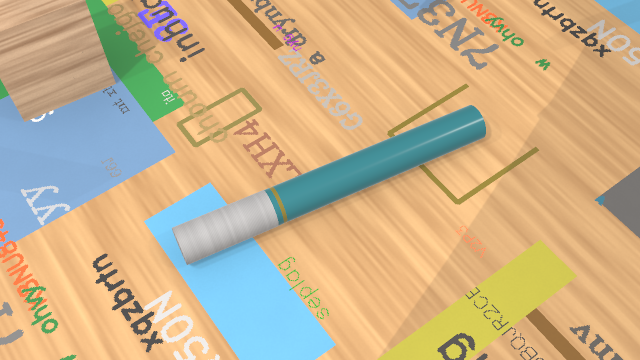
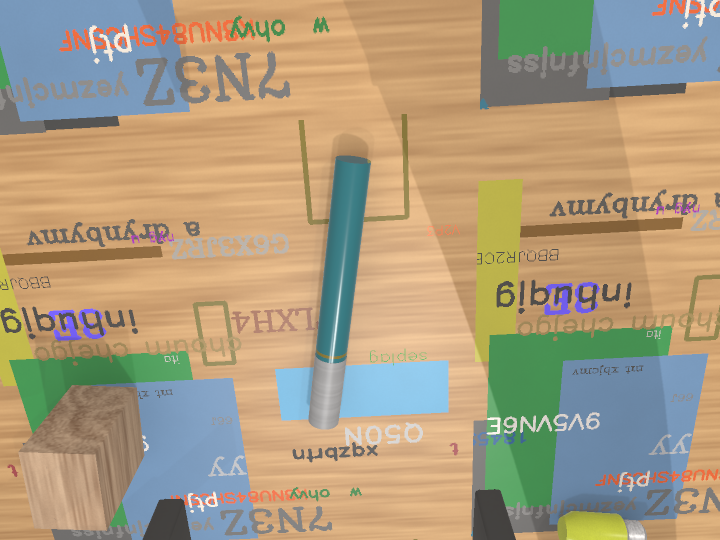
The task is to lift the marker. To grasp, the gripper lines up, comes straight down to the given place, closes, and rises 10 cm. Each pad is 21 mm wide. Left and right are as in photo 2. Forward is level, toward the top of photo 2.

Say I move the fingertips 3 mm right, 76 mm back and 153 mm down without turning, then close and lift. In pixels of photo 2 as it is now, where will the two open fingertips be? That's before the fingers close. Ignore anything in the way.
(285, 412) and (415, 408)

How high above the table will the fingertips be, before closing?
3 mm

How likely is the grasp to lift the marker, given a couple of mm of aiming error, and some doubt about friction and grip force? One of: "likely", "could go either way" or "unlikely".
likely
